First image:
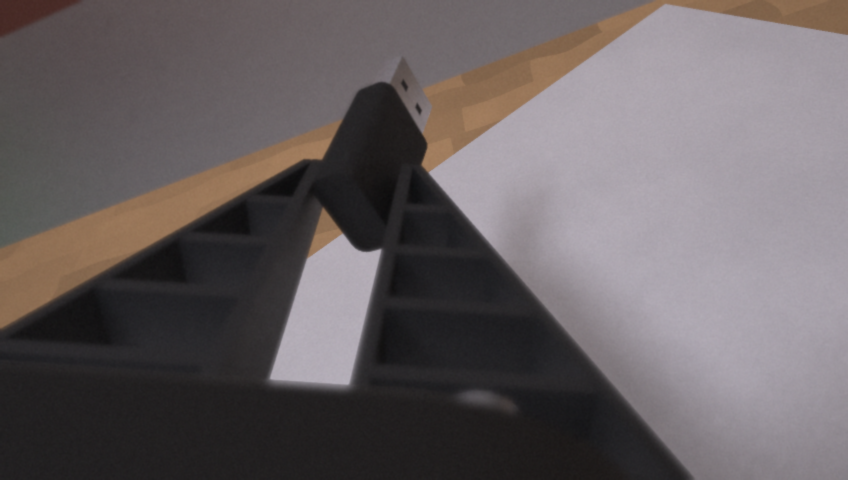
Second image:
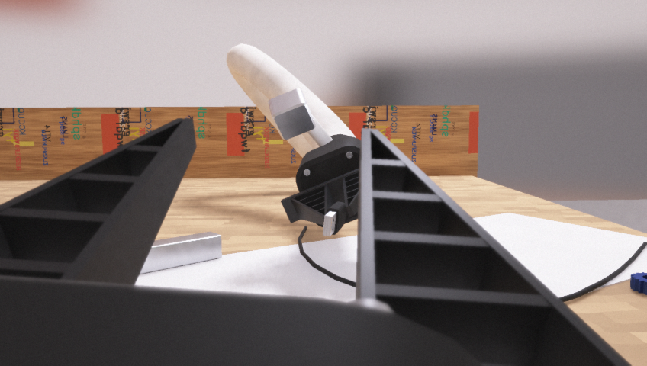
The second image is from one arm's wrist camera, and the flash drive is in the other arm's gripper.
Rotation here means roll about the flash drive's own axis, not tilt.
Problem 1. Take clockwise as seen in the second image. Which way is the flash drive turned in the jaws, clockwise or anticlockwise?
clockwise
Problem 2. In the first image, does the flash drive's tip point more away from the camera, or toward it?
away
